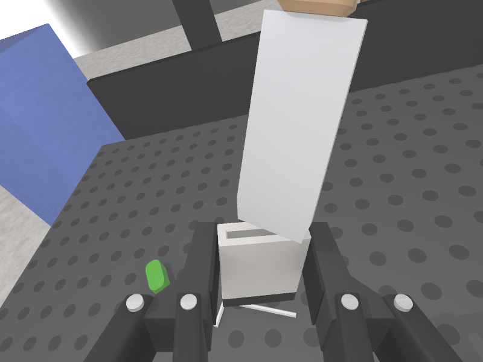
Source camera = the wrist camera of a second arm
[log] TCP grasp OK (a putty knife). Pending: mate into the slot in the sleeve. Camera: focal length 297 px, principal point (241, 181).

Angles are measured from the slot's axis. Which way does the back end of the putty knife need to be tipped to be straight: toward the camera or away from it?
The back end needs to be tipped toward the camera.
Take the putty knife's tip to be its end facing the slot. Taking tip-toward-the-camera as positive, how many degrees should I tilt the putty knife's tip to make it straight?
-18 degrees
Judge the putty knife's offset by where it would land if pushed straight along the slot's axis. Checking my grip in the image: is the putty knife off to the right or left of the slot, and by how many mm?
Right, 1.8 mm
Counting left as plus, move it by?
1.8 mm
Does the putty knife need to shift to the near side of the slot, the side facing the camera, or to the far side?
far
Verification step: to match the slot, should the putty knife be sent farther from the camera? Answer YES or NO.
YES
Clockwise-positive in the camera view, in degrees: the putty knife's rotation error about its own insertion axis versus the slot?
35°
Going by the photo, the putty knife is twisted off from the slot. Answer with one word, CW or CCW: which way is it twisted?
CW
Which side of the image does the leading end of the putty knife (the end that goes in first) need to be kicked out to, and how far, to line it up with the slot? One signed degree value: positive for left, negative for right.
-5°
